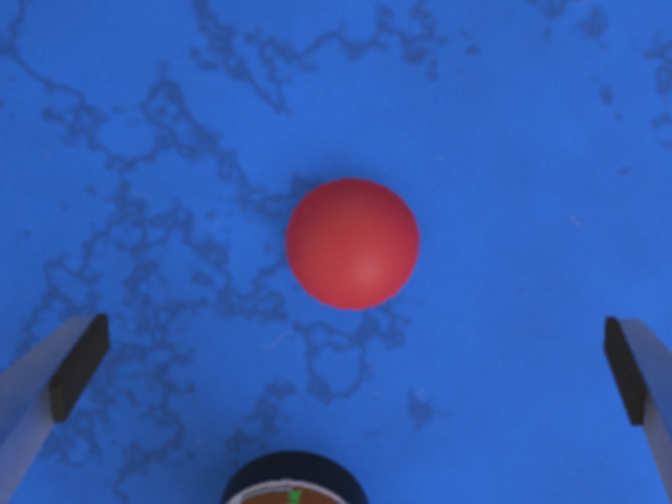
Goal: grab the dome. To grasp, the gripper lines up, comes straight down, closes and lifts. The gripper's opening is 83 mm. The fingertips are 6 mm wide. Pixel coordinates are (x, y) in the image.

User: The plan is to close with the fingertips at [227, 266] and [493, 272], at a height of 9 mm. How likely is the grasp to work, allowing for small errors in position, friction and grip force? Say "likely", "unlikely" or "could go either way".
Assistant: could go either way
